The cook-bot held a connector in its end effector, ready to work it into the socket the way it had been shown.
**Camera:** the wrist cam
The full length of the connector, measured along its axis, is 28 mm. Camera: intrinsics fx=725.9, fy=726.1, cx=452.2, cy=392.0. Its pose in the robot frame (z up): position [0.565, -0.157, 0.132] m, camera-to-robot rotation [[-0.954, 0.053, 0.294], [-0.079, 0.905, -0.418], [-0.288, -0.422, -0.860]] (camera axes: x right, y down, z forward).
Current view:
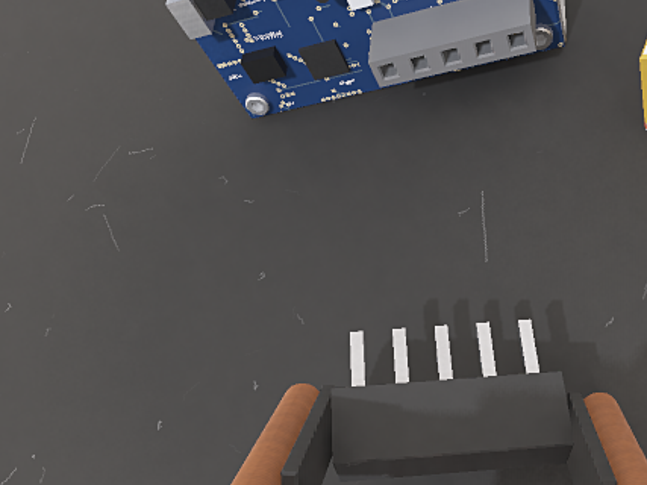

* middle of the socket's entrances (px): [451, 57]
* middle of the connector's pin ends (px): [440, 329]
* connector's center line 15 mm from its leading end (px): [447, 398]
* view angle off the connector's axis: 58 deg
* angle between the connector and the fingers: 41 deg
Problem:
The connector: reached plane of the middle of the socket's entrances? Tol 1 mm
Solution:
no
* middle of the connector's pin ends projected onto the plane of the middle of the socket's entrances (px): [451, 53]
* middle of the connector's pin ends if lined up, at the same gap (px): [440, 332]
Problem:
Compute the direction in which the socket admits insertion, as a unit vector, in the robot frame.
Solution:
[0.05, -1.00, 0.00]
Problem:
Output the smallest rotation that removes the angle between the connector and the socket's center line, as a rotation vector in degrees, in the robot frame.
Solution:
[0, 0, -7]
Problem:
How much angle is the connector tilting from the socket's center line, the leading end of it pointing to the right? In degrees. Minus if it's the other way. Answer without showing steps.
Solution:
-7
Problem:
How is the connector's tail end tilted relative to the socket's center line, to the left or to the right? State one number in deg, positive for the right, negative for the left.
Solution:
+7
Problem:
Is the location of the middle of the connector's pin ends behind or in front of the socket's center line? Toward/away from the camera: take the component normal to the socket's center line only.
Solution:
in front
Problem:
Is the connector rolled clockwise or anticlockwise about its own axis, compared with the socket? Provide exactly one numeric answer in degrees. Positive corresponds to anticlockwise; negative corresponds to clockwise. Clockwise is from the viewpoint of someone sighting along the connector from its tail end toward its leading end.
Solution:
-18
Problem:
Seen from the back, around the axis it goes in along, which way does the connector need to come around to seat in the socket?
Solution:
Counterclockwise
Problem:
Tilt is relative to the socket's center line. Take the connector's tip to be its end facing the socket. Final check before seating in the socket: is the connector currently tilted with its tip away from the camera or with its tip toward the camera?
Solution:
It is tilted with its tip 2° away from the camera.
